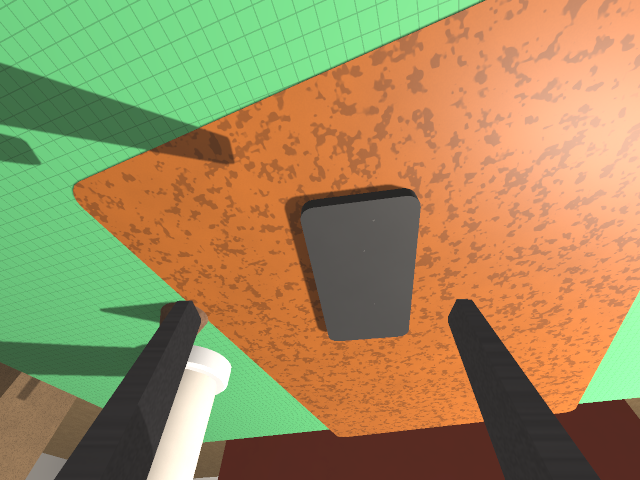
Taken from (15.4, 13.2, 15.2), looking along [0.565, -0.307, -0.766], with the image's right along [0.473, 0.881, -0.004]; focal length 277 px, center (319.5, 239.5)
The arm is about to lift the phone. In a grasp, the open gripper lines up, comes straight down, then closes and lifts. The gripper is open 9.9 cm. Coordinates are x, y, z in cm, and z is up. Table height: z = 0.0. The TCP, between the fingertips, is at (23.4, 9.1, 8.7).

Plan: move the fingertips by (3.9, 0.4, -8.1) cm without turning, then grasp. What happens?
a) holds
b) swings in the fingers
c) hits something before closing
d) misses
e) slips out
a

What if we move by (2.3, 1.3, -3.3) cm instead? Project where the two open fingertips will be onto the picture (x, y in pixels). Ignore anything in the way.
(270, 272) and (464, 271)

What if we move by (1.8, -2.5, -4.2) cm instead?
(212, 277) and (386, 276)

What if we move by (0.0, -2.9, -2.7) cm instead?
(171, 281) and (371, 280)

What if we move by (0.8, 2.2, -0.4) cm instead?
(256, 297) and (510, 296)
